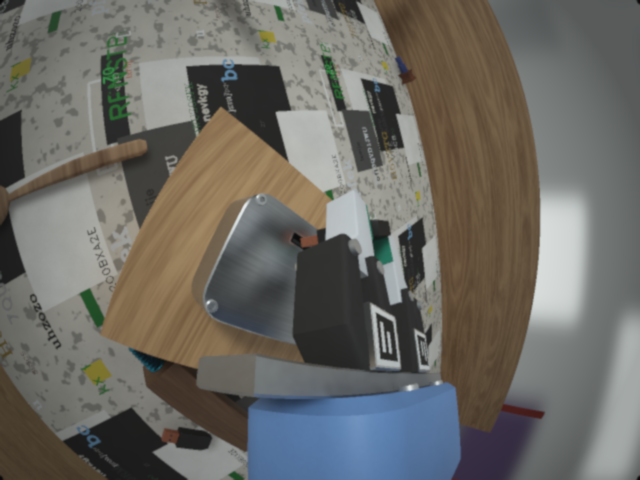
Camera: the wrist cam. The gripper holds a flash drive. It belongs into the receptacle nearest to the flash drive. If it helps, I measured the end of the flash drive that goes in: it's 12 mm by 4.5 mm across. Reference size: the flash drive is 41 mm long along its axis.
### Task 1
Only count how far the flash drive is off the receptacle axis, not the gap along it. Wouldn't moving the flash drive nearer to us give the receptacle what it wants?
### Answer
Yes
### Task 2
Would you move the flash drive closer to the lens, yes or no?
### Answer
Yes
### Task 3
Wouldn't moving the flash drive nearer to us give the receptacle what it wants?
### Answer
Yes
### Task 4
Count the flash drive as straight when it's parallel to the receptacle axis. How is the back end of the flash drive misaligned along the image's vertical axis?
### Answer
Tilted up
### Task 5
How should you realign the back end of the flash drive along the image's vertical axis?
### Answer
Tilt it down
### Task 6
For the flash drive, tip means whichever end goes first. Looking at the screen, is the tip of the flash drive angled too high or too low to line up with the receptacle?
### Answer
Too low
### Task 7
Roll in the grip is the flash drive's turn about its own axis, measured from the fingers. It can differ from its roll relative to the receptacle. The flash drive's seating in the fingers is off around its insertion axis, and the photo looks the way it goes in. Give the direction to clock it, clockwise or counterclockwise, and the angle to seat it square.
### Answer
clockwise, 30.1°
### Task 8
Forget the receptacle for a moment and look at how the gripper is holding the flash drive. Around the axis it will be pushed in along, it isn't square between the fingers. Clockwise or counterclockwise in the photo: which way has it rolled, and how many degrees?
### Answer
counterclockwise, 30.1 degrees
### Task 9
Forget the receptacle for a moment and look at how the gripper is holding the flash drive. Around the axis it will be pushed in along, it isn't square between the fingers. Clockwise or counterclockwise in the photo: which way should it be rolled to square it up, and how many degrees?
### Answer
clockwise, 30.1 degrees
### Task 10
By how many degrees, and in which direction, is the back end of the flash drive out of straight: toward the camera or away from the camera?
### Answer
12.0°, away from the camera
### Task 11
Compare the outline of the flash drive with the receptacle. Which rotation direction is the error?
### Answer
Counterclockwise
